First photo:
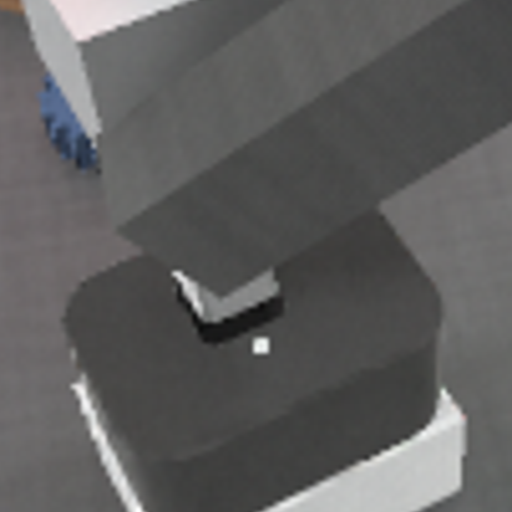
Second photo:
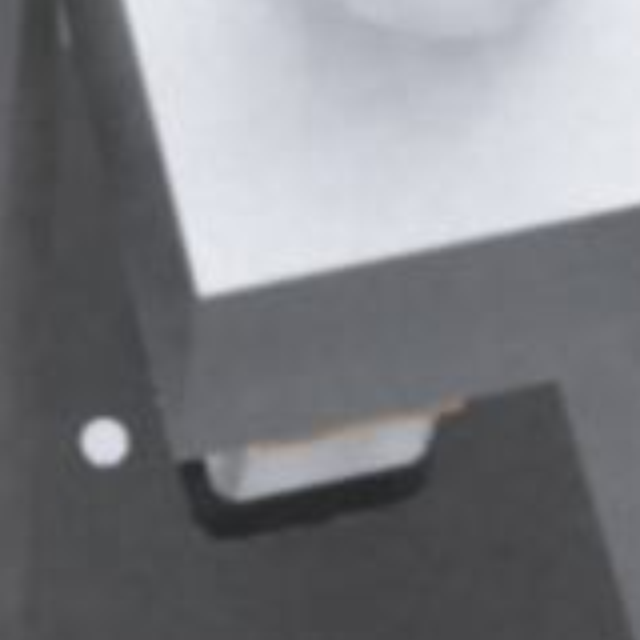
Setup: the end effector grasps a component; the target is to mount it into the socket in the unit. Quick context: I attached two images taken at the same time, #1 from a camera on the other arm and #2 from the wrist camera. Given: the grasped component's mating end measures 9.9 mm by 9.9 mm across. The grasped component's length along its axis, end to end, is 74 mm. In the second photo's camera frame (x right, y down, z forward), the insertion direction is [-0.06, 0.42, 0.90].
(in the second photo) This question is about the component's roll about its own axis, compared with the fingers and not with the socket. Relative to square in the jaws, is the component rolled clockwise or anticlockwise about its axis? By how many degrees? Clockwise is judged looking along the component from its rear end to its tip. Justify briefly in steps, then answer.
Across its tip, its midline runs from (196, 402) to (397, 358)
Square in the fingers, that would run from (193, 378) to (401, 382)
So it's rolled about 14° anticlockwise
Answer: 14° anticlockwise

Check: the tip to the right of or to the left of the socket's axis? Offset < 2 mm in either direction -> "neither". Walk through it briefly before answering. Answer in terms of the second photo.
Tip at (297, 380), socket at (289, 403)
Gap along the axis ≈ 2.5 mm
Pushed straight in, it lands at (293, 397)
Its miss has a component of 2.7 px to the right
Scale that way ≈ 21.8 px/mm
Offset = 2.7 / 21.8 = 0.1 mm
Answer: neither

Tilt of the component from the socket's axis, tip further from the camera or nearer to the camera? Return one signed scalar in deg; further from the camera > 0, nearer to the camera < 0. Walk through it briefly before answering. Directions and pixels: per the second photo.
Tip at (297, 380)
30 mm back along its center line: (363, 125)
If it were straight, that would be at (359, 124)
The difference has a component of 0.3 px nearer to the camera
At about 25.06 px/mm, that's 0.3 / 25.06 = 0.0 mm
Its rear end leans asin(0.0 / 30) = 0° that way
Answer: 0

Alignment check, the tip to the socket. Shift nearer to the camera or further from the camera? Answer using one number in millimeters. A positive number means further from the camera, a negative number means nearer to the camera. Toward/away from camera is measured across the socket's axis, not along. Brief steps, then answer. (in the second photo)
The second photo: tip at (297, 380), socket at (289, 403)
The first photo: tip at (225, 283), socket at (230, 296)
Let g be the gap along the axis, d the offset away from the second photo's camera, and s the offset to the right in the second photo
s ≈ 0.1 mm
In the second photo it looks 1.1 mm out along the axis: 0.31 g + 0.95 d = 1.1
In the first photo it looks 1.7 mm out along the axis: 0.62 g + 0.13 d + 0.78 s = 1.7
Solving: g = 2.5 mm, d = 0.3 mm
Answer: -0.3
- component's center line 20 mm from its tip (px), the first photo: (204, 169)
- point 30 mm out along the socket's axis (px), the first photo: (198, 121)
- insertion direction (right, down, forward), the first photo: [0.03, 0.55, 0.83]
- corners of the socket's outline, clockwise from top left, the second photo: (141, 315), (376, 265), (439, 493), (198, 547)
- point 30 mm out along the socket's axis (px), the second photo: (348, 157)
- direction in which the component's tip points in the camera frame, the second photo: [-0.07, 0.42, 0.90]
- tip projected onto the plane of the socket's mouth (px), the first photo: (227, 296)

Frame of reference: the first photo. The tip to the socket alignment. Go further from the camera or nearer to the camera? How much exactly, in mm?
0.2 mm nearer
